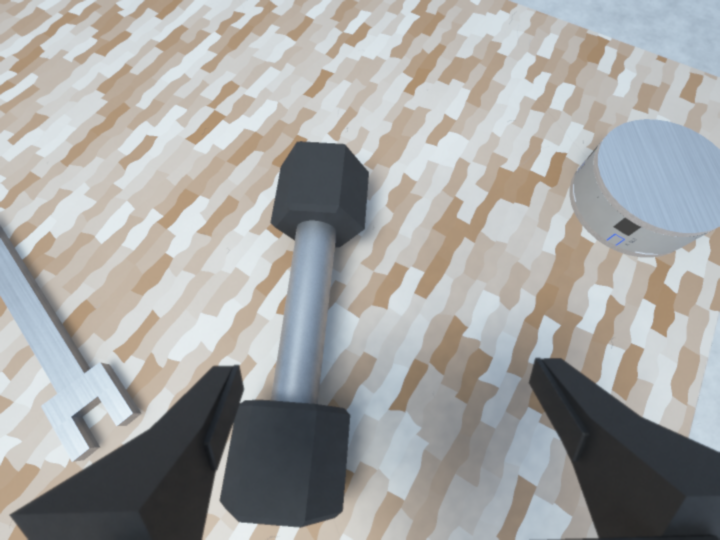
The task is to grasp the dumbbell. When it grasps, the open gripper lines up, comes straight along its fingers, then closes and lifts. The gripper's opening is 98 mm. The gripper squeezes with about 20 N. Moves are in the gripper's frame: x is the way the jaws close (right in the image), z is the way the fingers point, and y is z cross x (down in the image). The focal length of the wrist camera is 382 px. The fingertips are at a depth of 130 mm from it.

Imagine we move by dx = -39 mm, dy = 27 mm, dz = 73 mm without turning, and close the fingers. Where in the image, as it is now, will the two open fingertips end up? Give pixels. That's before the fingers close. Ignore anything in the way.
(212, 319) and (394, 315)

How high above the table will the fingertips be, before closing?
31 mm

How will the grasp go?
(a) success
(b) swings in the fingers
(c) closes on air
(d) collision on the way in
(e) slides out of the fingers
e
